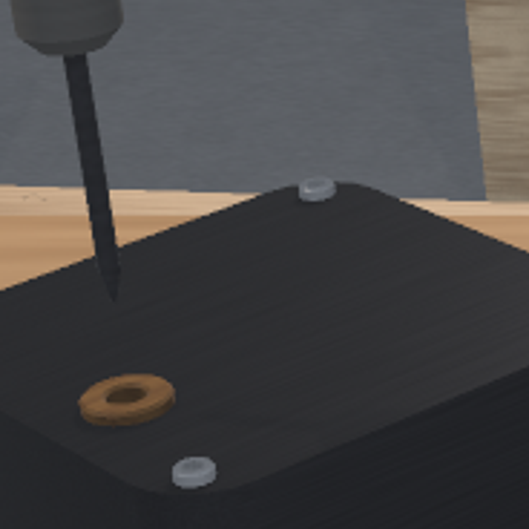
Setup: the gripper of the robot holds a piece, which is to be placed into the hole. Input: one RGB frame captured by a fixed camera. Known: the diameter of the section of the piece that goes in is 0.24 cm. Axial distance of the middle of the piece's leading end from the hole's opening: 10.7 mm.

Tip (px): (114, 303)
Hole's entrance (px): (125, 393)
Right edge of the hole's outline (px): (147, 389)
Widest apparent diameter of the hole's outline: 43 px
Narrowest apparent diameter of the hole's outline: 17 px
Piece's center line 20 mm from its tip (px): (85, 119)
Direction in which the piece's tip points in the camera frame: [0.08, 0.86, 0.50]
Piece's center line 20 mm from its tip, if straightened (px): (82, 122)
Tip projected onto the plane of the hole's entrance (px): (131, 395)
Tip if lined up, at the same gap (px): (109, 301)

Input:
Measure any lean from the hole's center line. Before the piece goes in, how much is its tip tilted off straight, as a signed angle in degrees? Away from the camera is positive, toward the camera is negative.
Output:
-3°

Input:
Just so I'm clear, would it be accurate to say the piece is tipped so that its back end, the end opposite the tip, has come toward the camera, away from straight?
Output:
No
